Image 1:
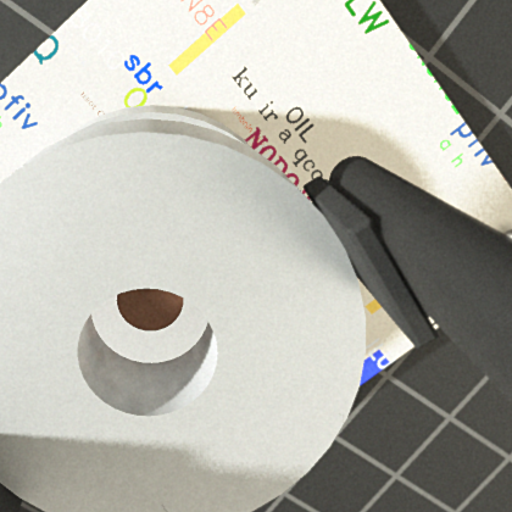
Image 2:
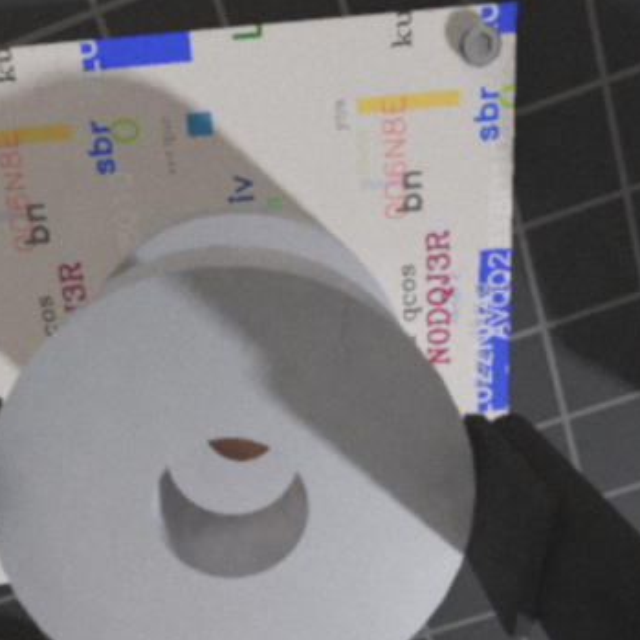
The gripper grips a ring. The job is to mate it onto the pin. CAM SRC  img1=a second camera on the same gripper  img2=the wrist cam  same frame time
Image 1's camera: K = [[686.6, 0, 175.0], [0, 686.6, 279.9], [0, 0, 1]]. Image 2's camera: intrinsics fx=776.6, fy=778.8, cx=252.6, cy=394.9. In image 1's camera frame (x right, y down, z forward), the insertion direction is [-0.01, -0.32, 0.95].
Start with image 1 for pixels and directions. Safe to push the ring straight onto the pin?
Yes. It's lined up and straight, so slide it straight on.
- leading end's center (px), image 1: [150, 308]
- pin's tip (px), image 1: [150, 300]
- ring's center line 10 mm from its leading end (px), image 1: [148, 338]
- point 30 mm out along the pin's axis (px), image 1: [143, 399]
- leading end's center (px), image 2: [232, 454]
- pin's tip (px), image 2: [240, 426]
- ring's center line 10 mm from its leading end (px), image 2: [231, 490]
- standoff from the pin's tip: 7 mm
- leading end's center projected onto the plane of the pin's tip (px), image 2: [233, 433]
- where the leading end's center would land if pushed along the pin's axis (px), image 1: [151, 291]
